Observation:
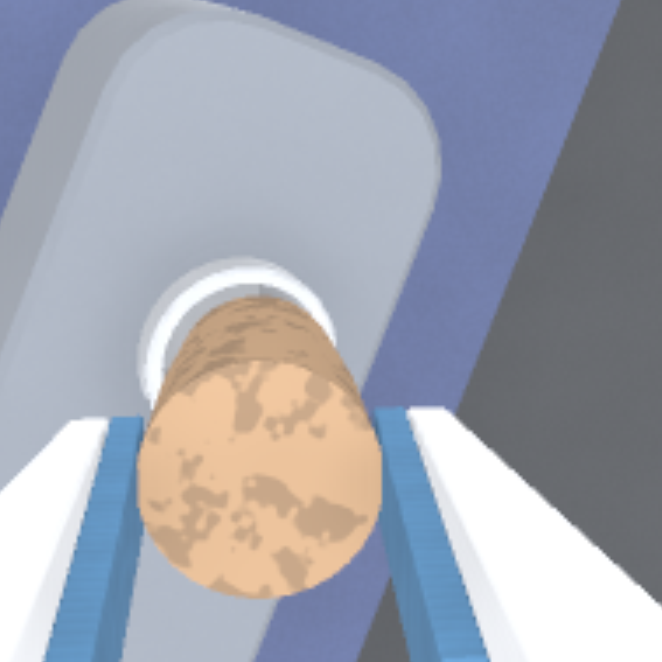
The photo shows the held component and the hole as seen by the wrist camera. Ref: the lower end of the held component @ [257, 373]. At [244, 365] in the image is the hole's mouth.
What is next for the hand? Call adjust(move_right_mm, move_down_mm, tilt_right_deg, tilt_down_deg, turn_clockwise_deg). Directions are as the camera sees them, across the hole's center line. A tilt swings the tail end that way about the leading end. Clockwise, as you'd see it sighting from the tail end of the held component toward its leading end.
adjust(4.3, 6.0, 16, 1, 0)
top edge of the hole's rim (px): [244, 283]
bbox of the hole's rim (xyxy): [162, 283, 324, 445]
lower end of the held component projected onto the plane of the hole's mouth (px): [199, 307]
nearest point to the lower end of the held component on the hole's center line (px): [309, 439]
